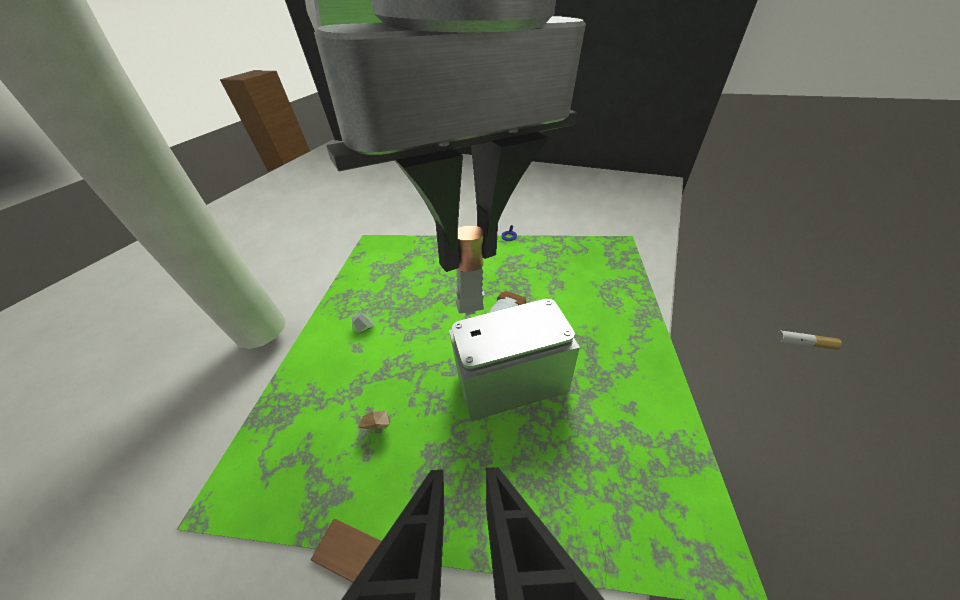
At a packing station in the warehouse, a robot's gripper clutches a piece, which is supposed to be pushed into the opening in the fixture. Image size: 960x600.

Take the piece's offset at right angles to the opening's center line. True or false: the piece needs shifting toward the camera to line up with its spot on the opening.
False
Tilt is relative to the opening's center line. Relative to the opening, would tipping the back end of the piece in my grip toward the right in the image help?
No
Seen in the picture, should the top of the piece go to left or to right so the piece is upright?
left
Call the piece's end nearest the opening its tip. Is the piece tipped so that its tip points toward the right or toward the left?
Its tip points toward the left.
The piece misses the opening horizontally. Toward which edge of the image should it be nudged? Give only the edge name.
right
